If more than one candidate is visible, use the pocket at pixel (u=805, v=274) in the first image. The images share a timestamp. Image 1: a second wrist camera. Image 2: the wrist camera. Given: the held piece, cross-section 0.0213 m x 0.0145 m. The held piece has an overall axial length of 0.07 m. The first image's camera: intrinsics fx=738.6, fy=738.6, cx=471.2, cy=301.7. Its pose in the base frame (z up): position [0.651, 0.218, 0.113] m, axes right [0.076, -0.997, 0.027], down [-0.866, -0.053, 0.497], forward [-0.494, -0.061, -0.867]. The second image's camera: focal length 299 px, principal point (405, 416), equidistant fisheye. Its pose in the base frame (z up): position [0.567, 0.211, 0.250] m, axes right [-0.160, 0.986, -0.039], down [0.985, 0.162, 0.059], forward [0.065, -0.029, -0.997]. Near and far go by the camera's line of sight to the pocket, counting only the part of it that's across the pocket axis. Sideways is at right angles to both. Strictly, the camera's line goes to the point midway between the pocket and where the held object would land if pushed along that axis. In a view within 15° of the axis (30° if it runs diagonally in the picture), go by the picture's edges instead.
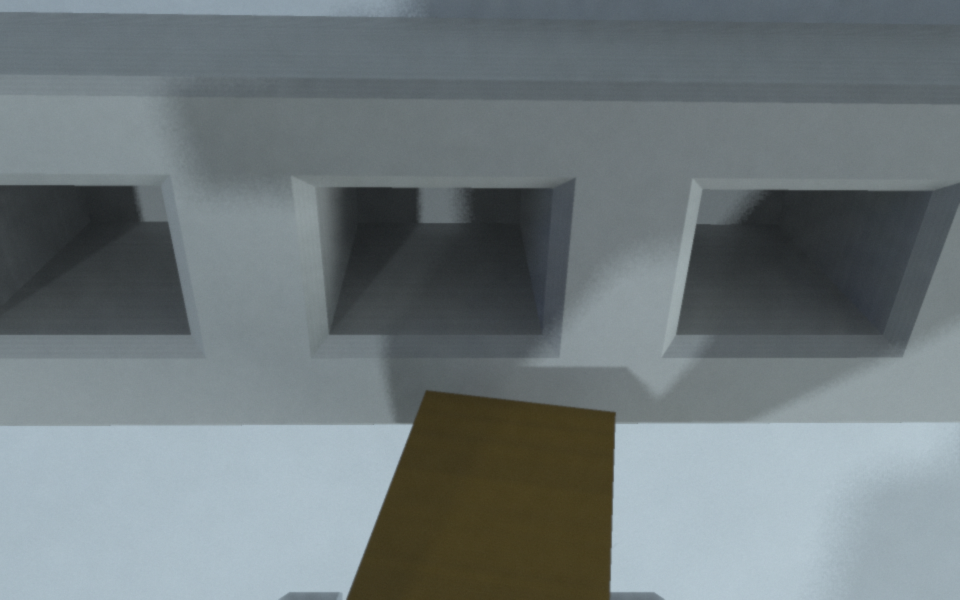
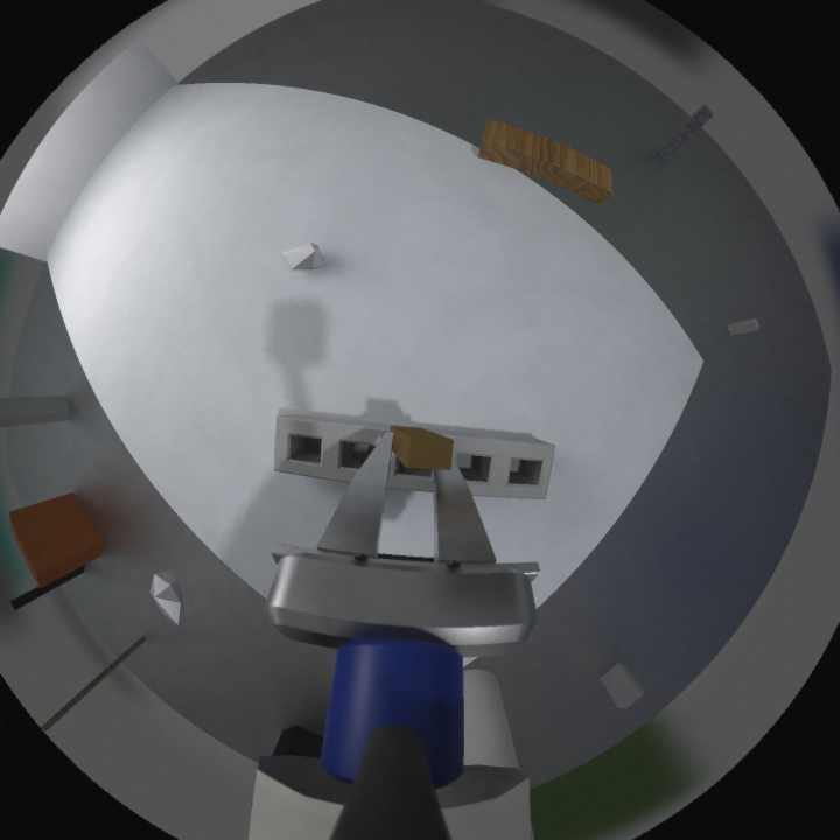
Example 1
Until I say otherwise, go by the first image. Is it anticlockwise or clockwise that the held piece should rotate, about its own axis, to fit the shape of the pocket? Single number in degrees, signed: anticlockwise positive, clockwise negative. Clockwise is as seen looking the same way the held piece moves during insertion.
-1
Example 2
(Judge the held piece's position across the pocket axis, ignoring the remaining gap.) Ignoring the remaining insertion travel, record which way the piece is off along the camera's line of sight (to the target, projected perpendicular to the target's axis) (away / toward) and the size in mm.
Away, 2.4 mm
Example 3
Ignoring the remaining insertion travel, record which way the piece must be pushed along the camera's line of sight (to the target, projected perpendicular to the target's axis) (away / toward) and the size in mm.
Toward, 2.4 mm
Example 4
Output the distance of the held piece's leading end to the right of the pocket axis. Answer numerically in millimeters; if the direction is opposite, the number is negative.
-37.7
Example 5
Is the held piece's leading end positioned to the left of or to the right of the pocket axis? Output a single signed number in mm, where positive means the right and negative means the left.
-37.7
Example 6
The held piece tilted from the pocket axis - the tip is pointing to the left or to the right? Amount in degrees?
right, 12 deg
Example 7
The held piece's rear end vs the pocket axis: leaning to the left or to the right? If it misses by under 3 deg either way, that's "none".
left
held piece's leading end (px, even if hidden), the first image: (517, 446)
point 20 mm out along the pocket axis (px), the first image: (897, 377)
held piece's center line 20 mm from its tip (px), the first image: (489, 589)
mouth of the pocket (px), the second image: (358, 456)
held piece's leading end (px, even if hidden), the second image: (404, 437)
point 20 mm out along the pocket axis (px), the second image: (352, 462)
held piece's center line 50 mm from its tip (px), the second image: (421, 447)
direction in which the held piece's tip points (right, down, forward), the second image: [-0.17, -0.05, 0.98]
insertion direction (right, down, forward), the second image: [0.04, -0.06, 1.00]
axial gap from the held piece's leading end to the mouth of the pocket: 7.0 mm
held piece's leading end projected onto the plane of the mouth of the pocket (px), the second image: (405, 435)
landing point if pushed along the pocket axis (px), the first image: (513, 409)
